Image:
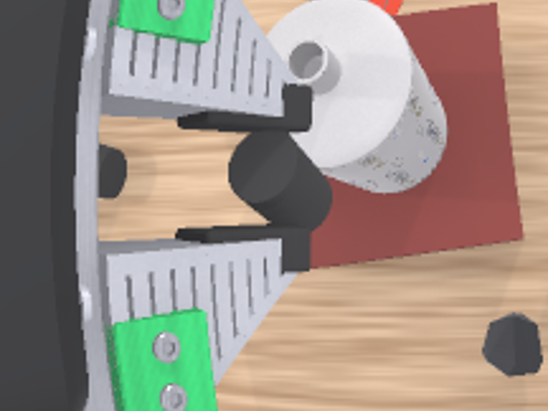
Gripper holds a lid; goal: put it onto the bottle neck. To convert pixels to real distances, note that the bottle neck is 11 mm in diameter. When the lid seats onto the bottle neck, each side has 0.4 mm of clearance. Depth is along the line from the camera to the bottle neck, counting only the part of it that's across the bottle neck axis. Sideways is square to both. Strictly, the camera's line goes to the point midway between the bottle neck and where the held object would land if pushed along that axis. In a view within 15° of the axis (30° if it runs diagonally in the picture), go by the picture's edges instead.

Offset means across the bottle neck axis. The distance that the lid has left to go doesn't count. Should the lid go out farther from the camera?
Yes

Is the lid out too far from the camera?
No

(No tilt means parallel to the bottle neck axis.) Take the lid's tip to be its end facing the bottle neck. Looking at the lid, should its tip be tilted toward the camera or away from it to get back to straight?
away

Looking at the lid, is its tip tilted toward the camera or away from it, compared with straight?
toward

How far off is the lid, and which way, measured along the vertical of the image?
28.1 mm toward the bottom

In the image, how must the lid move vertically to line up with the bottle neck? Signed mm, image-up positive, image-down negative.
+28.1 mm

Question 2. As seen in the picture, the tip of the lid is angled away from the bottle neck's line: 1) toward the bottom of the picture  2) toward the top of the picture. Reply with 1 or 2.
1
